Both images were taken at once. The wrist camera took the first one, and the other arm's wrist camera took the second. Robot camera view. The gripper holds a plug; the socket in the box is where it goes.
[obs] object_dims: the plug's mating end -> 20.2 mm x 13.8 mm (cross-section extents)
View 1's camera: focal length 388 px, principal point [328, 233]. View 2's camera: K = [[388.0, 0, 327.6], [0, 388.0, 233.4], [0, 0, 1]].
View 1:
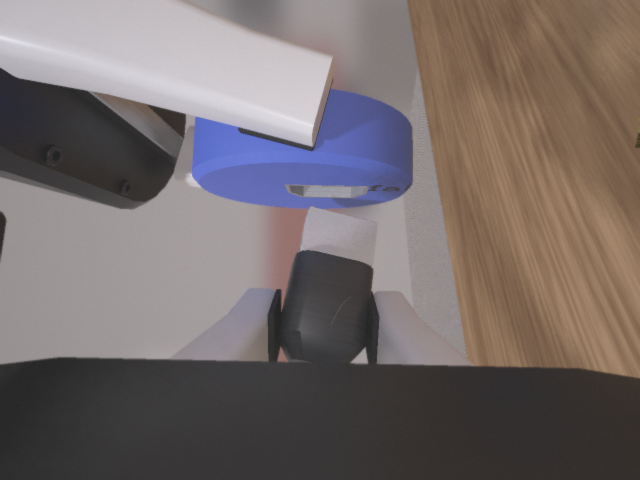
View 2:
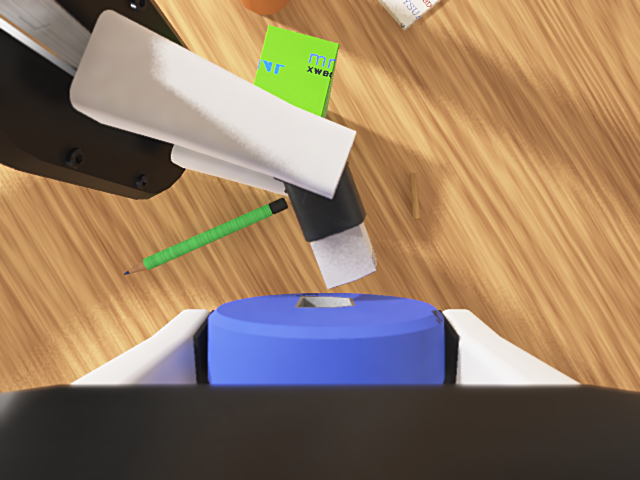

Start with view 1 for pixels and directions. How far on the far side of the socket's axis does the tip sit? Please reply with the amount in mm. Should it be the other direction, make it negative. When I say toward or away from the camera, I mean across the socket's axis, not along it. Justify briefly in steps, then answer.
View 1: tip at [338, 224], socket at [327, 191]
View 2: tip at [354, 272], socket at [325, 301]
Let g be the gap along the axis, d the offset away from view 1's camera, and s the offset to the right in view 1
s ≈ 3.7 mm
In view 1 it looks 9.7 mm out along the axis: 0.98 g + 0.21 d = 9.7
In view 2 it looks 8.5 mm across the axis (right is positive): 1.0 d - 0.01 s = 8.5
Solving: g = 8.1 mm, d = 8.5 mm
=> +8.5

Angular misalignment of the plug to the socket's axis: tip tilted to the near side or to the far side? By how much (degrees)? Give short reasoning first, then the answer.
If it were straight, the plug would be seen about 82° from end-on
It's seen about 62° from end-on
Its back end leans 82 - 62 = 20° to the near side, so its tip points to the far side
=> 20° to the far side

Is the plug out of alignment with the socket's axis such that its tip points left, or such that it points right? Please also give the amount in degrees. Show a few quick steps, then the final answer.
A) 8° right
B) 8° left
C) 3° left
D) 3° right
Tip at [338, 224]
30 mm back along its center line: [322, 321]
If it were straight, that would be at [336, 325]
The difference has a component of 14.1 px left
At about 3.55 px/mm, that's 14.1 / 3.55 = 4.0 mm
Its back end leans asin(4.0 / 30) = 8° that way, so its tip points right
=> A

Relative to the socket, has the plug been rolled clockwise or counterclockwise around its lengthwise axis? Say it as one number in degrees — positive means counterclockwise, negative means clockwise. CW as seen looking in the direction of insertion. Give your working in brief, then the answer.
Across its tip, its midline runs from [306, 216] to [370, 232]
Matched to the socket, that would run from [305, 219] to [371, 229]
So it's rolled about 10° clockwise
=> -10
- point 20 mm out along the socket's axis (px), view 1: [325, 262]
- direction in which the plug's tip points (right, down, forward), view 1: [0.16, -0.88, 0.45]
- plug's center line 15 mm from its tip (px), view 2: [336, 225]
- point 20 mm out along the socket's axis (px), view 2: [325, 231]
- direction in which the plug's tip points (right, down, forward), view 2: [0.35, 0.93, 0.11]
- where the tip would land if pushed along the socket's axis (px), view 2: [354, 299]
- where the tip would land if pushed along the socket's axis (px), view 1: [339, 198]
